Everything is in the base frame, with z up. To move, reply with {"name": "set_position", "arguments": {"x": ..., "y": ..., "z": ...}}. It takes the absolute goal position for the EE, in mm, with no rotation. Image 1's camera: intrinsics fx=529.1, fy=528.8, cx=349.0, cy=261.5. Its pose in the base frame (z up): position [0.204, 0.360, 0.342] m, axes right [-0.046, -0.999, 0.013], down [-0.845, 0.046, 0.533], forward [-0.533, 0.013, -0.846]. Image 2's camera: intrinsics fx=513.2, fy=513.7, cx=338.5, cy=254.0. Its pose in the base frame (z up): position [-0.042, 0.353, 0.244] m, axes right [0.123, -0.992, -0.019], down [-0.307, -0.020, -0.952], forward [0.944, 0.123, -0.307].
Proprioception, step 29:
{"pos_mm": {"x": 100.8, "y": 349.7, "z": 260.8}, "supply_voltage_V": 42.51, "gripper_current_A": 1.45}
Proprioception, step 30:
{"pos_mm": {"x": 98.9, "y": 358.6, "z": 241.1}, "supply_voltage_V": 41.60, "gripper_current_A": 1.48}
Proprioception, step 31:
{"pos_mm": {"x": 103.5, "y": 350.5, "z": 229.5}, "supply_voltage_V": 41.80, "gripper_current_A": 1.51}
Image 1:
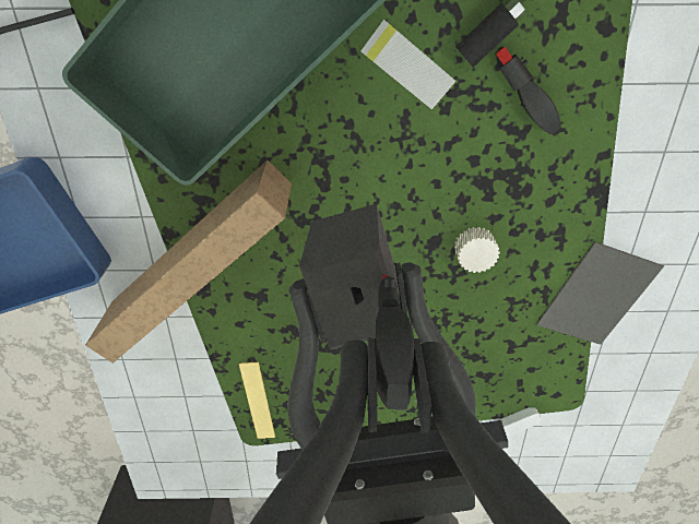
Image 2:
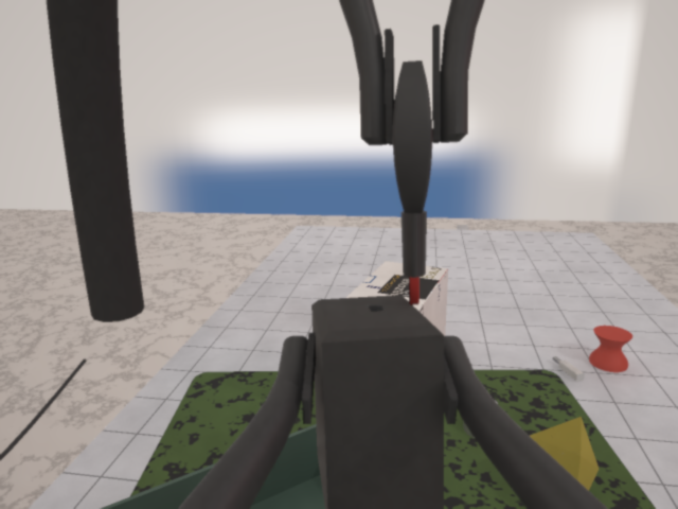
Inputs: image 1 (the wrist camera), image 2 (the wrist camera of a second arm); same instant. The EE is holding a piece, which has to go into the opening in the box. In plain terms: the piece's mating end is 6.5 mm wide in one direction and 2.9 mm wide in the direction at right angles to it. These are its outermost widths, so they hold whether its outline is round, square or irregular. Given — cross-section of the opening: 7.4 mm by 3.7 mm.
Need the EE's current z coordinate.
229.5 mm
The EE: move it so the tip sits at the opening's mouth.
{"name": "set_position", "arguments": {"x": 98.3, "y": 361.2, "z": 229.8}}
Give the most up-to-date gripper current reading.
1.51 A
